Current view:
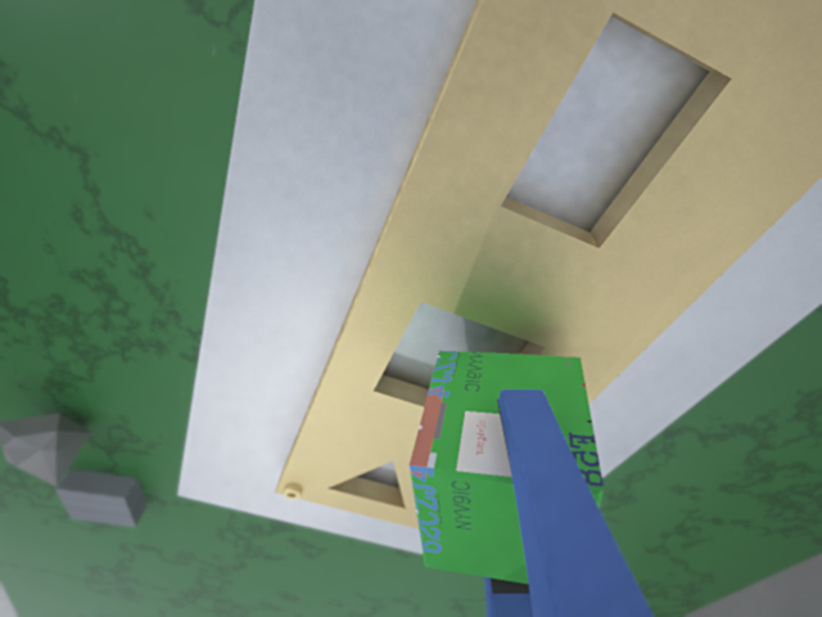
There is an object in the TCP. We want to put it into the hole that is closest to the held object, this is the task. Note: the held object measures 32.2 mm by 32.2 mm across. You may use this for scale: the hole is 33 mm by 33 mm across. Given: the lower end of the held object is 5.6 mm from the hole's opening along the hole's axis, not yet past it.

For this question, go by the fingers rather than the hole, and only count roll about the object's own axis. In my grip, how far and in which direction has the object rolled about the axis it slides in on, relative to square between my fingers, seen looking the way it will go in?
7° counterclockwise
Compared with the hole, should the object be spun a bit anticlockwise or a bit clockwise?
clockwise
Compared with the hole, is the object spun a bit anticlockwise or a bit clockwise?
anticlockwise
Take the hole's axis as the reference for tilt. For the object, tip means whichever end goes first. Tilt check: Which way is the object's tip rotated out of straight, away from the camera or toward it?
The tip is rotated 6° away from the camera.
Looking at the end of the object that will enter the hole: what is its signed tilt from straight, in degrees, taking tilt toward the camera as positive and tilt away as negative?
-6°
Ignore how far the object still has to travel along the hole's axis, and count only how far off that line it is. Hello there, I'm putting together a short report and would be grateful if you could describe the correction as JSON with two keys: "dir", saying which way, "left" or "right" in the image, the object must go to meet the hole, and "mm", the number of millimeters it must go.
{"dir": "left", "mm": 12}
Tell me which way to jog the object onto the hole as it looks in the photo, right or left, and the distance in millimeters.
Left, 12 millimeters
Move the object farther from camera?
No
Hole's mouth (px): [454, 370]
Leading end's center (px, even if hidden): [506, 402]
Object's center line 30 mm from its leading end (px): [501, 509]
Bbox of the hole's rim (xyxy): [372, 301, 545, 425]
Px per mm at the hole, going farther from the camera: 2.8
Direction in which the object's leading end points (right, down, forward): [0.21, -0.52, 0.83]
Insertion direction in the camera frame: [0.05, -0.60, 0.80]
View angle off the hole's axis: 45 deg
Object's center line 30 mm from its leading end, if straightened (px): [526, 519]
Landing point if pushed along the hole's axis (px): [503, 386]
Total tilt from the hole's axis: 11 deg
